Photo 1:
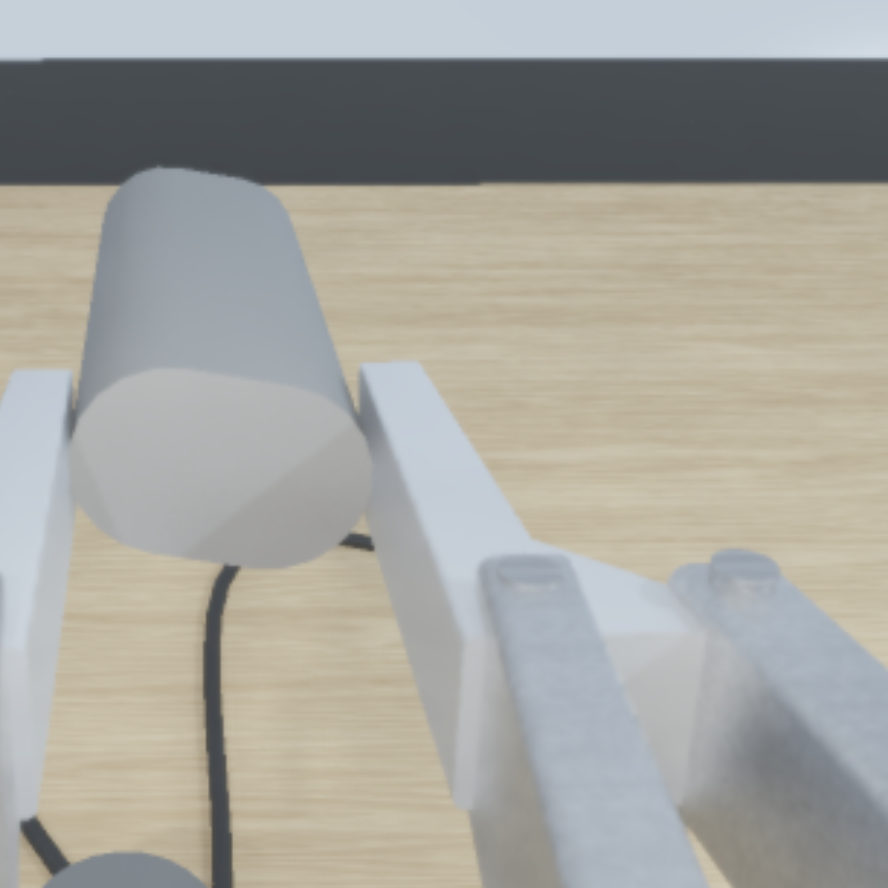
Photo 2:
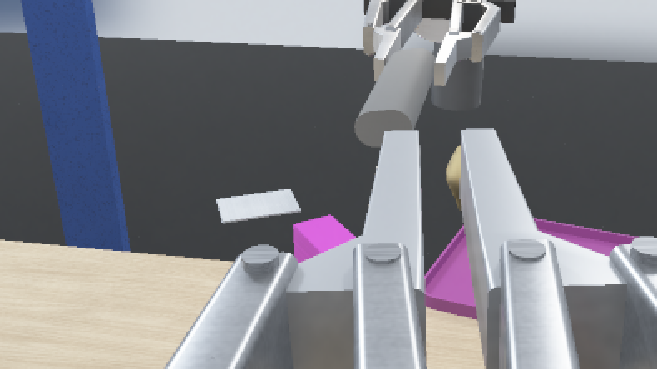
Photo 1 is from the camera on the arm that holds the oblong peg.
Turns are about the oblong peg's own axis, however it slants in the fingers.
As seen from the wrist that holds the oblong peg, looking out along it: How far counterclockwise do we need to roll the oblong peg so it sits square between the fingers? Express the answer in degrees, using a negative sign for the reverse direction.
+11
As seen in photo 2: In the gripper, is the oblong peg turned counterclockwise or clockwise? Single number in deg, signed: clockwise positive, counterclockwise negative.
-11
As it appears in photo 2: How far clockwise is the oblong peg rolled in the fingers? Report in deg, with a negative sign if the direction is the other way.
-11
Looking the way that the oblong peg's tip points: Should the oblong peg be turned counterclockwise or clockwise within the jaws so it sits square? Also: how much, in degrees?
counterclockwise, 11 deg
